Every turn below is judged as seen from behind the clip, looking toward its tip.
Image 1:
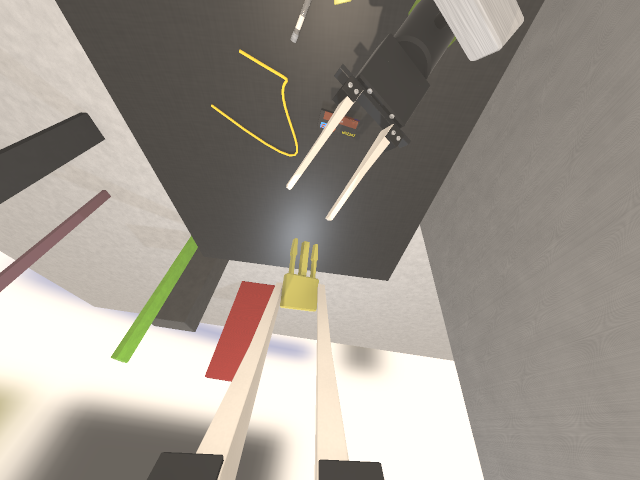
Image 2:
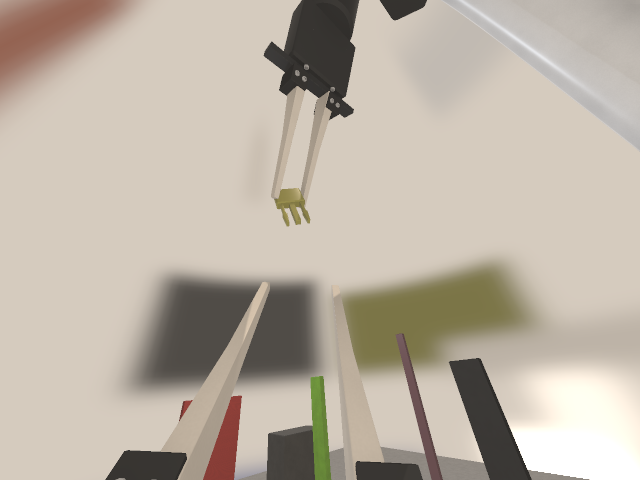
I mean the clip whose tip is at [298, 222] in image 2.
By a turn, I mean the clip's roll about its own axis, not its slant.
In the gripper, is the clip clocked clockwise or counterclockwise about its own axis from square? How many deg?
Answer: clockwise, 30°
